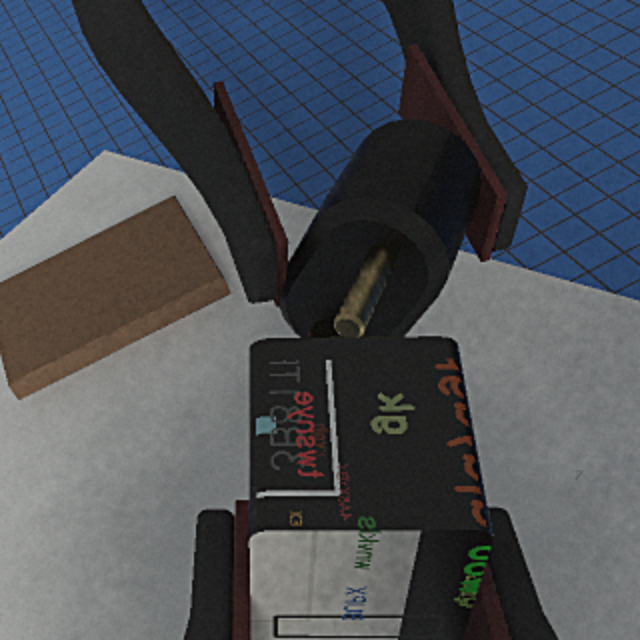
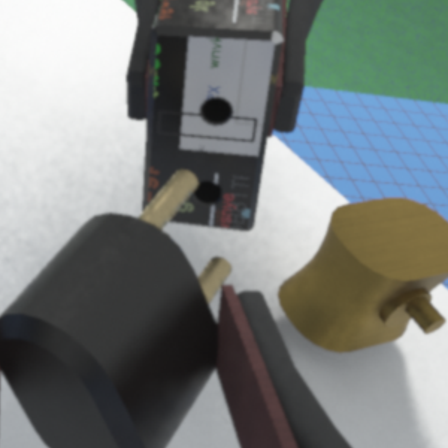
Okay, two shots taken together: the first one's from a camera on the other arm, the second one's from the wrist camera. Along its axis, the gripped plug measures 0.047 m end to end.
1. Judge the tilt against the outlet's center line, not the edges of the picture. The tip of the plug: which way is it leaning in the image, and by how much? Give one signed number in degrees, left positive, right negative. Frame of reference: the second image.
-21°

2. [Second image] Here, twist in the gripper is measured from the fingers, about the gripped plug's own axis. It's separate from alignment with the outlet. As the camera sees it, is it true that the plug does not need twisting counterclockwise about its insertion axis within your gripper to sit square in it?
Yes

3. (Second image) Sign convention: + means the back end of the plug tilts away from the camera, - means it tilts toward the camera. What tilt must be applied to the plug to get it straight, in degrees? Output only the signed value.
-7

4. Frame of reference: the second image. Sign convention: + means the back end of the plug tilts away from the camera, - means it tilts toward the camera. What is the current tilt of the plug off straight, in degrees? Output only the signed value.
+7

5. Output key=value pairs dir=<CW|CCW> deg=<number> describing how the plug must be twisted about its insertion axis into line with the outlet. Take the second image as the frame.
dir=CW deg=24

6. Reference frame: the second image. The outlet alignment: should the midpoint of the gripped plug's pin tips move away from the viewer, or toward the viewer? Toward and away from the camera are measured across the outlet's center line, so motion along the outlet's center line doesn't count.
toward

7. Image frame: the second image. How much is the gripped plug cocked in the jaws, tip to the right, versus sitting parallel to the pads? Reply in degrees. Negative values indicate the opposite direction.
36

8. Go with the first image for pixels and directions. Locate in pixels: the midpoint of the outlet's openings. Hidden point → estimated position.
(328, 463)

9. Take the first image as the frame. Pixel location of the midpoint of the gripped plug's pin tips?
(317, 367)

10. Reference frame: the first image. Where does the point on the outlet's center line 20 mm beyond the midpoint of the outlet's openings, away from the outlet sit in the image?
(320, 349)

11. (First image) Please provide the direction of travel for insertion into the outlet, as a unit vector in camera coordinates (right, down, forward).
[-0.02, 0.76, -0.65]

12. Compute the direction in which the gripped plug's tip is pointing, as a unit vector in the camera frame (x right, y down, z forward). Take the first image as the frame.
[-0.38, 0.64, -0.67]

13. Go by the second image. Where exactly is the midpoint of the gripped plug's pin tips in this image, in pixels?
(205, 222)

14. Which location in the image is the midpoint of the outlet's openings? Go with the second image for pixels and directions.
(211, 153)

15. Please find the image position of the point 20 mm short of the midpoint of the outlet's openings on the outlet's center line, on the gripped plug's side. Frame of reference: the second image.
(204, 212)

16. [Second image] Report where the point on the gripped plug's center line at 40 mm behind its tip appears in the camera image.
(87, 377)

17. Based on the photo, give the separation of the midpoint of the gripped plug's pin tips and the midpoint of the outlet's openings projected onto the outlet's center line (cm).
1.9 cm

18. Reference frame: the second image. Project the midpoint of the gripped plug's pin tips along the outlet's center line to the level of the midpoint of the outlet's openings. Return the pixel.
(212, 166)

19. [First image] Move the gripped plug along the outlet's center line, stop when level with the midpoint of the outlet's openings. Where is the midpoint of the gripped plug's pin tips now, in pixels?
(324, 476)

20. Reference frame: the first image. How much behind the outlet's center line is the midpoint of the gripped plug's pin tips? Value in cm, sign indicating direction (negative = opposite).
0.3

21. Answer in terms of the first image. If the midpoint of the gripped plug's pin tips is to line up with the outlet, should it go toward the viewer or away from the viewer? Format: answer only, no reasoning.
toward
